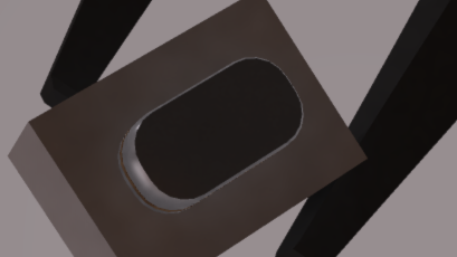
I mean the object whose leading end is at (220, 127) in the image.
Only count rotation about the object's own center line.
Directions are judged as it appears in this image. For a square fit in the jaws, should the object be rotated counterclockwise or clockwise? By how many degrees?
counterclockwise, 24 degrees

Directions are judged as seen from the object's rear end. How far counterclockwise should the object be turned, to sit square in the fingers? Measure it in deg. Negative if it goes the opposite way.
-24
